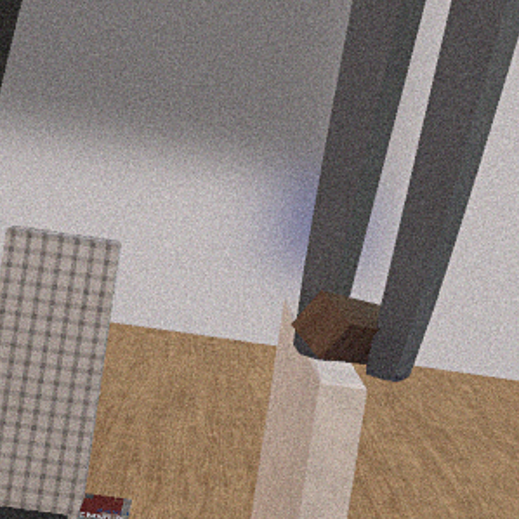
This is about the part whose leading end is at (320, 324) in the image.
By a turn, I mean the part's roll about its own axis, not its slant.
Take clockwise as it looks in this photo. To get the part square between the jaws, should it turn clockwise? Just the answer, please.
No

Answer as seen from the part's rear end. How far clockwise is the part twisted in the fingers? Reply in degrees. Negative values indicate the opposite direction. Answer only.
-31

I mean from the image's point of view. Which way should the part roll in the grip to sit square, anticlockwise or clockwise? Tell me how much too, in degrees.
31 deg anticlockwise

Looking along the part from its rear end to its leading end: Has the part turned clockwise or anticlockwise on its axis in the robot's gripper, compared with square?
Anticlockwise
